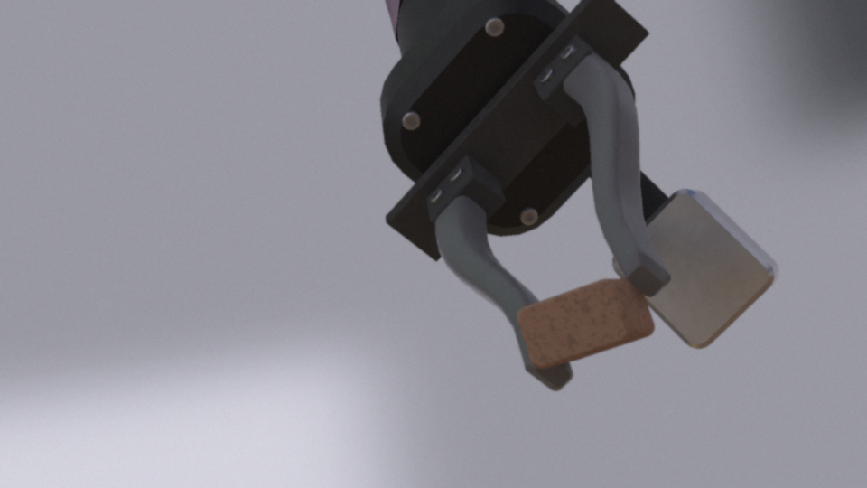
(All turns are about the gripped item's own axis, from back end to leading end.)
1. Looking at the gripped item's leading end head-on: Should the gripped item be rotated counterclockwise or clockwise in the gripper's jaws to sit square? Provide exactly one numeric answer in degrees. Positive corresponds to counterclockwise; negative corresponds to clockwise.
25
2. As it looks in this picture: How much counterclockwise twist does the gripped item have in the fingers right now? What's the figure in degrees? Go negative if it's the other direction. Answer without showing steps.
-25
